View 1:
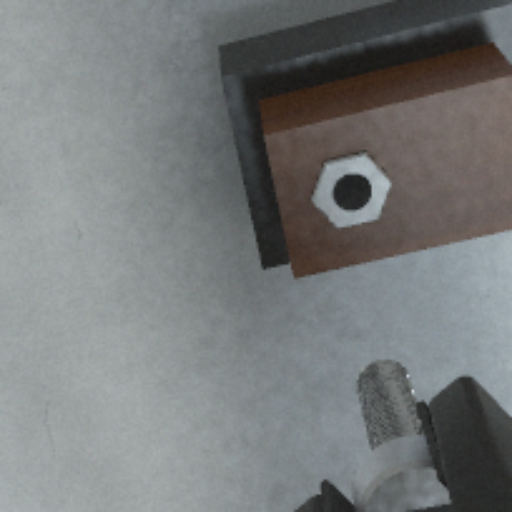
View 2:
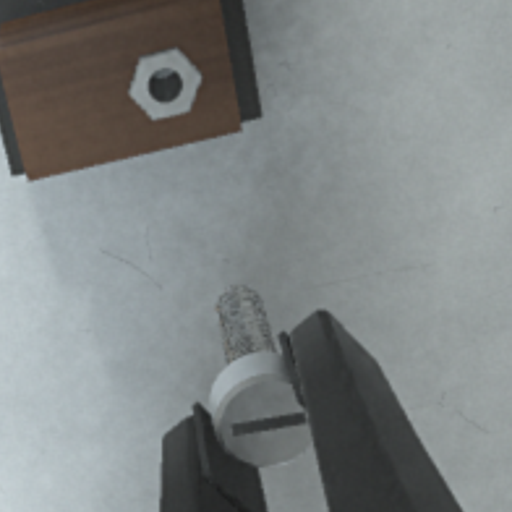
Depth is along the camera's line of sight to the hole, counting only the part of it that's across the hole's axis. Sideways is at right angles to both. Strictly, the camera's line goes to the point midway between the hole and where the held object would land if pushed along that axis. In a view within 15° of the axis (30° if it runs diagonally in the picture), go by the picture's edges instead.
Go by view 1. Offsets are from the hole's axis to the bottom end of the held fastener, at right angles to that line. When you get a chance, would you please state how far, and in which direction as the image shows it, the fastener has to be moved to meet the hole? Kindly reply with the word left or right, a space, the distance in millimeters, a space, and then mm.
right 3 mm
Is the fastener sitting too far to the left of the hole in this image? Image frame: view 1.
Yes
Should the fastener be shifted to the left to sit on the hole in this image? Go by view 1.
No
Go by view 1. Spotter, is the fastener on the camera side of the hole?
Yes
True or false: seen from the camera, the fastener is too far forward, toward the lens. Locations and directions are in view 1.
True
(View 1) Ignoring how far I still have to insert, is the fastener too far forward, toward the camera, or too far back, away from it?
It's too far forward.
